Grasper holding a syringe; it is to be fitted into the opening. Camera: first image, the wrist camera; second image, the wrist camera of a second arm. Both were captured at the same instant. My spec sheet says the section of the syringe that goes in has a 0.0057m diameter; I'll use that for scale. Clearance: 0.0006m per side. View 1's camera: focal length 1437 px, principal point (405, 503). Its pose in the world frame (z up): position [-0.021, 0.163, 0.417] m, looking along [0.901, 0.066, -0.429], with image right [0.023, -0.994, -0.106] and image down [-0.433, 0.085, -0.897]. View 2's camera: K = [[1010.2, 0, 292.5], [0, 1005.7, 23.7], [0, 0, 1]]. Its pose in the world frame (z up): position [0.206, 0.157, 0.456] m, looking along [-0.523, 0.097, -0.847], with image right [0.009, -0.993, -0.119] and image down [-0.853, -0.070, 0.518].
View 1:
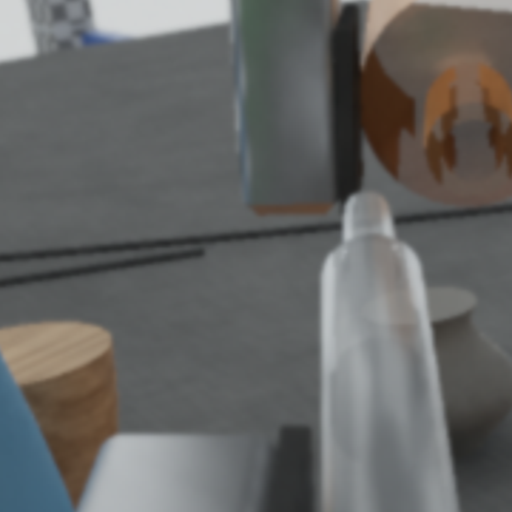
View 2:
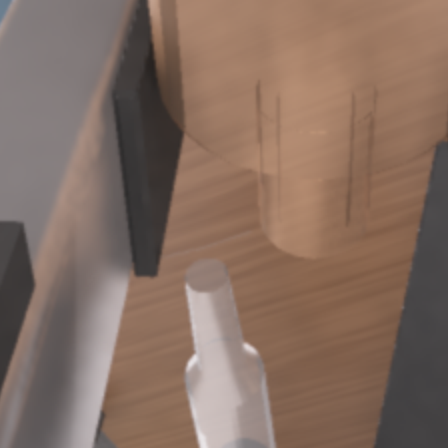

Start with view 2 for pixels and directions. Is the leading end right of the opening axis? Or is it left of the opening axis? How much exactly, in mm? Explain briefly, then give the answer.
Leading end at (206, 275), opening at (314, 215)
Gap along the axis ≈ 12.5 mm
Pushed straight in, it lands at (199, 194)
Its miss has a component of 114.1 px left
Scale that way ≈ 10.22 px/mm
Offset = 114.1 / 10.22 = 11.2 mm
Answer: 11.2 mm left

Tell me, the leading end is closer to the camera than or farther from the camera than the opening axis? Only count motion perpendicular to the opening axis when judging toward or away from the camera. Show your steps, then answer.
View 2: leading end at (206, 275), opening at (314, 215)
View 1: leading end at (366, 212), opening at (473, 150)
Let g be the gap along the axis, d the offset away from view 2's camera, and s the offset to the right in view 2
s ≈ -11.2 mm
In view 2 it looks 6.5 mm out along the axis: 0.66 g - 0.75 d - 0.06 s = 6.5
In view 1 it looks 5.1 mm out along the axis: 0.31 g + 0.93 d + 0.17 s = 5.1
Solving: g = 12.6 mm, d = 3.3 mm
Answer: Farther

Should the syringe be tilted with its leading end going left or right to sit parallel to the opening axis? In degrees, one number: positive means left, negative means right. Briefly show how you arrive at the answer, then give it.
Leading end at (206, 275)
30 mm back along its center line: (234, 428)
If it were straight, that would be at (219, 428)
The difference has a component of 15.0 px right
At about 8.04 px/mm, that's 15.0 / 8.04 = 1.9 mm
Its rear end leans asin(1.9 / 30) = 4° that way, so its leading end points left
Answer: -4

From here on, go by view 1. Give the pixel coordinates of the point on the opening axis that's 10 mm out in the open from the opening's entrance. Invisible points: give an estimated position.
(476, 180)

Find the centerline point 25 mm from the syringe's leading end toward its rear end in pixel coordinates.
(374, 311)

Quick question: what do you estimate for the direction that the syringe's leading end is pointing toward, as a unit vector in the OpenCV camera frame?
[-0.05, -0.53, 0.85]

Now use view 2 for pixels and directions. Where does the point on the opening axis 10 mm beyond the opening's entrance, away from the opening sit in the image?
(313, 280)

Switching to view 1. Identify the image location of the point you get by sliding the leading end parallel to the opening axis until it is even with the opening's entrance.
(370, 172)

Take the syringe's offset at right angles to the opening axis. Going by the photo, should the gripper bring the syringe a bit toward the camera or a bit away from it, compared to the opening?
A bit toward the camera, 2.5 mm.

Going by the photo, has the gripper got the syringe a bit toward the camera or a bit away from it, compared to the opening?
A bit away from the camera, 2.5 mm.
